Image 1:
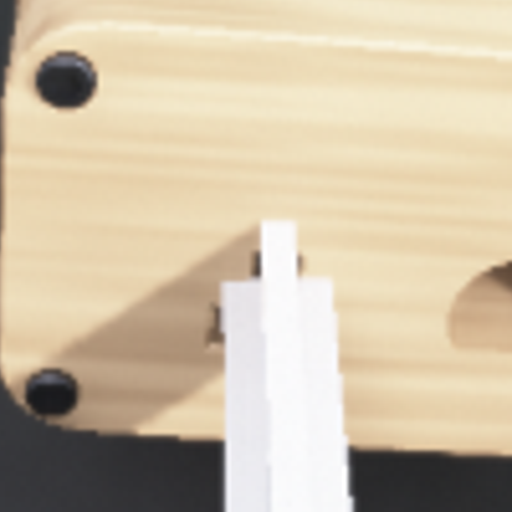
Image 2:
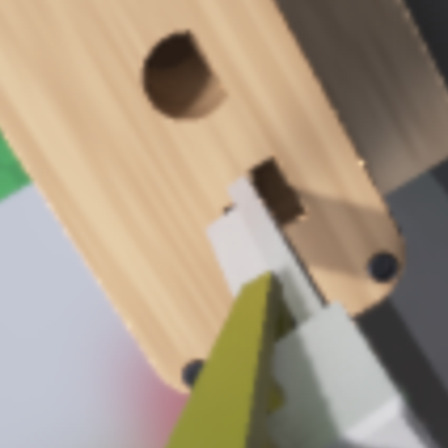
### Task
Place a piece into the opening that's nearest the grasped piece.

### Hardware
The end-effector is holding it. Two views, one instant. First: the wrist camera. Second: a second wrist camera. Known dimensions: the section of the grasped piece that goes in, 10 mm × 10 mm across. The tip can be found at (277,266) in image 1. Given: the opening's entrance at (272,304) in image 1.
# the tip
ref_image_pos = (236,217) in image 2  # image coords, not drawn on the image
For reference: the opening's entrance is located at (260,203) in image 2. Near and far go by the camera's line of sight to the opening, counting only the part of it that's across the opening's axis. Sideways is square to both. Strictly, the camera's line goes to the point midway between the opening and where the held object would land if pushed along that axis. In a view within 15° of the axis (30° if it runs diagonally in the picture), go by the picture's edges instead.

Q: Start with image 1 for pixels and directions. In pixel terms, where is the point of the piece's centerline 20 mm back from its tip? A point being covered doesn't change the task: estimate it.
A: (284,406)
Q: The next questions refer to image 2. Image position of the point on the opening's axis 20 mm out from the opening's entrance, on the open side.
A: (285,244)
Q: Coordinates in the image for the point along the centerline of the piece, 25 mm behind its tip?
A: (264,273)
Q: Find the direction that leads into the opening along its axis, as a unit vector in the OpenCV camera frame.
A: [-0.18, -0.22, 0.96]
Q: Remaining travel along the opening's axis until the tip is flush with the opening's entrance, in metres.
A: 0.000 m
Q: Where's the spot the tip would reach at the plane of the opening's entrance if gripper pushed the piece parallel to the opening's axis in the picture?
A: (236,217)
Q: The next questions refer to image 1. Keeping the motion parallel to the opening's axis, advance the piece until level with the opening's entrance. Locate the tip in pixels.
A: (277,265)
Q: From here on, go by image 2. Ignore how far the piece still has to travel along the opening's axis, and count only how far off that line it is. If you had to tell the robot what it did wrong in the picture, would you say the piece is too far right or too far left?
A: I'd say it's too far left.
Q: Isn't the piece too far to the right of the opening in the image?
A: No
